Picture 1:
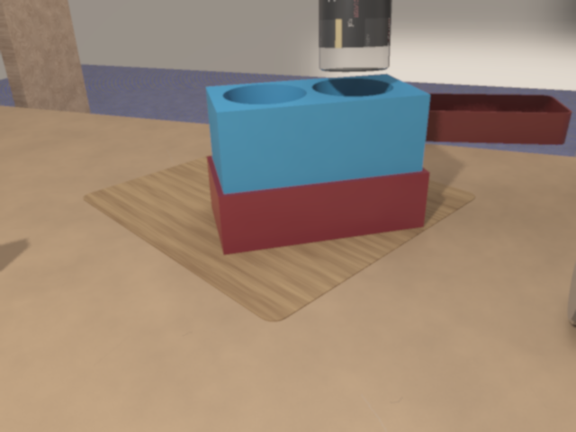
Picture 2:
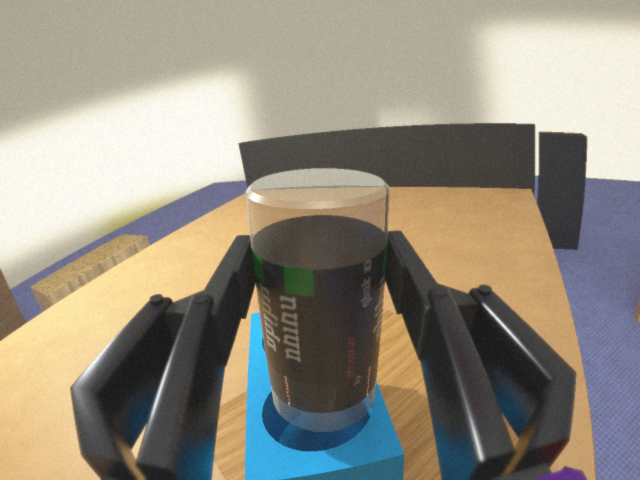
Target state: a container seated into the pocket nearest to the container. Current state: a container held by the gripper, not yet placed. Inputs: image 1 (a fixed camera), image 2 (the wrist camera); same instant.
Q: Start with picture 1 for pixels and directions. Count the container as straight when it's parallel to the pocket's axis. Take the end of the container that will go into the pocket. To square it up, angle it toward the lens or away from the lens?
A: Away from the lens
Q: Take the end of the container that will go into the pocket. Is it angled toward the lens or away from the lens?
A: Toward the lens
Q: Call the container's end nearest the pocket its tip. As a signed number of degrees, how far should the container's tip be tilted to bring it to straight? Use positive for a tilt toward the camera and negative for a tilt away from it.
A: -7°
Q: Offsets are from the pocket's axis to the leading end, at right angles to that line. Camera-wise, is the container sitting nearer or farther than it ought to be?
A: farther
